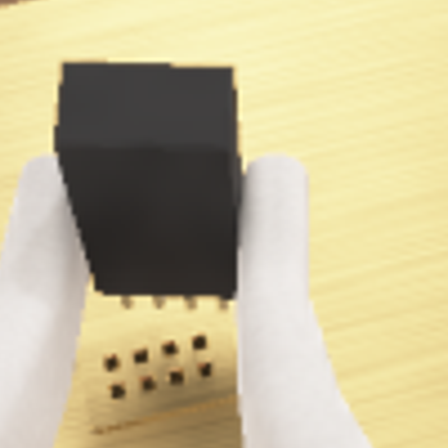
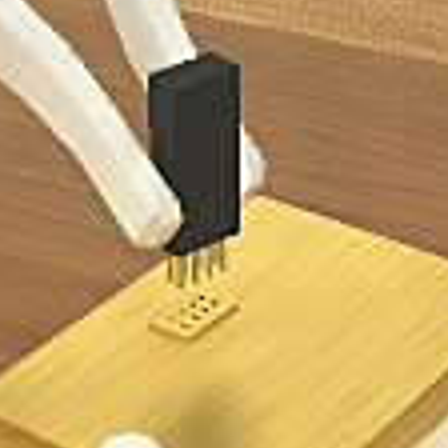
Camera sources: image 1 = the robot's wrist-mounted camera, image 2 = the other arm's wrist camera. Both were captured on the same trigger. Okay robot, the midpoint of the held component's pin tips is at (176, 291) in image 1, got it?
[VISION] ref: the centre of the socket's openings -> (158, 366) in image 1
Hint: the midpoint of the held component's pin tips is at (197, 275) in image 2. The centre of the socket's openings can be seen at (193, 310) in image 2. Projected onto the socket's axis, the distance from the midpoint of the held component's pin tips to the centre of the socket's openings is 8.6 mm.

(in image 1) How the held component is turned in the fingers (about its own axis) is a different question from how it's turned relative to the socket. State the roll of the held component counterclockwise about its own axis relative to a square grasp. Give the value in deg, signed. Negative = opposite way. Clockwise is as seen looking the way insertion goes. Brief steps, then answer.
Across its tip, its midline runs from (124, 289) to (228, 293)
Square in the fingers, that would run from (124, 291) to (228, 291)
So it's rolled about 2° clockwise
Answer: -2
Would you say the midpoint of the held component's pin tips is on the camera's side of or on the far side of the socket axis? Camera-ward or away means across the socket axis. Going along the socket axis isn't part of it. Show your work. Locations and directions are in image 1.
Image 1: tip at (176, 291), socket at (158, 366)
Image 2: tip at (197, 275), socket at (193, 310)
Let g be the gap along the axis, d the offset away from image 1's camera, and s the offset to the right in image 1
s ≈ 2.9 mm
In image 1 it looks 5.4 mm out along the axis: 0.33 g + 0.94 d - 0.03 s = 5.4
In image 2 it looks 5.1 mm out along the axis: 0.84 g - 0.32 d - 0.44 s = 5.1
Solving: g = 8.7 mm, d = 2.8 mm
Answer: Far side
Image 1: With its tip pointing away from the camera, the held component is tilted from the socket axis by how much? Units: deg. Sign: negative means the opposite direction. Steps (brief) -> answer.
If it were straight, the held component would be seen about 21° from end-on
It's seen about 22° from end-on
Its back end leans 22 - 21 = 1° away from the camera, so its tip points towards the camera
Answer: -1
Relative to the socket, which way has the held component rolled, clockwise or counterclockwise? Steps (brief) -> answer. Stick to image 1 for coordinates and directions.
Across its tip, its midline runs from (124, 289) to (228, 293)
Matched to the socket, that would run from (125, 302) to (227, 279)
So it's rolled about 16° clockwise
Answer: Clockwise
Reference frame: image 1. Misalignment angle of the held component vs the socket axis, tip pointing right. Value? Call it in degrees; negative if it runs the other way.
-1
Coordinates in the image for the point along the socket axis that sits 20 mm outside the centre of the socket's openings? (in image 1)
(134, 280)
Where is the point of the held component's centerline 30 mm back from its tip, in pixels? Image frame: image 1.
(148, 124)
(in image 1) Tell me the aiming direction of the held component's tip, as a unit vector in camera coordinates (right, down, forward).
[0.00, 0.39, 0.92]
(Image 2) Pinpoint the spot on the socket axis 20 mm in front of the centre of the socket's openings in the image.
(192, 194)
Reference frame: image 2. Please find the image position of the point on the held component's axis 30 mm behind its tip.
(193, 89)
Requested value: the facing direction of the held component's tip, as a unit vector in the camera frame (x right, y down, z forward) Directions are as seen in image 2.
[0.05, 0.76, 0.65]
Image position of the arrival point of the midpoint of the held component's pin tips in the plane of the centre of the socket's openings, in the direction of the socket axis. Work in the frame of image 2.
(197, 324)
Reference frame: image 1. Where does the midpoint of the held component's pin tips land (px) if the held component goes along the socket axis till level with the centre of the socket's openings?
(184, 327)
